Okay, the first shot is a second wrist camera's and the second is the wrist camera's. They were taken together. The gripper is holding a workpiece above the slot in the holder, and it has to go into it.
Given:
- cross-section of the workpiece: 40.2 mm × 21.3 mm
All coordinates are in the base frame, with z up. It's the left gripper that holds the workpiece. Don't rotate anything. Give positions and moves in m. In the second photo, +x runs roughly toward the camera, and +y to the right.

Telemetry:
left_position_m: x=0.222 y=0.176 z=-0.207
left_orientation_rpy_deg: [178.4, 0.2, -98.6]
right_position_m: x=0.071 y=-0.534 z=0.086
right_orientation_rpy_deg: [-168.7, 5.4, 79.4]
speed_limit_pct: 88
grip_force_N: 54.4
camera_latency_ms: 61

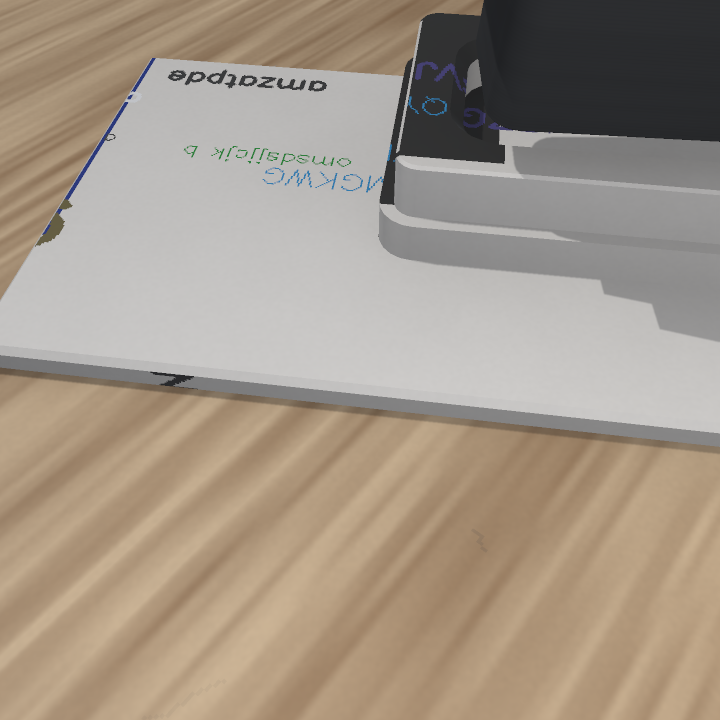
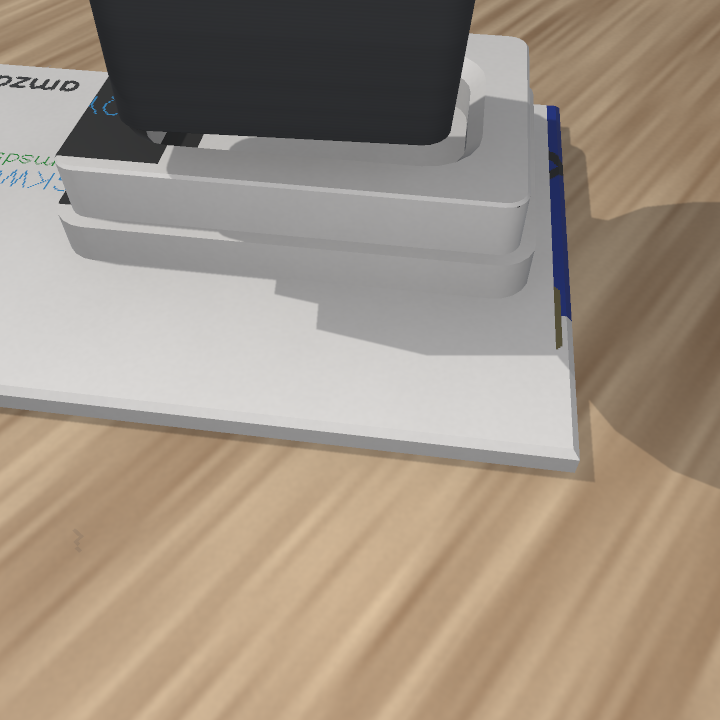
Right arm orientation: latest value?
[-168.7, 5.4, 79.4]

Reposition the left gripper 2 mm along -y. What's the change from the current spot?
x=0.000 y=-0.002 z=0.000
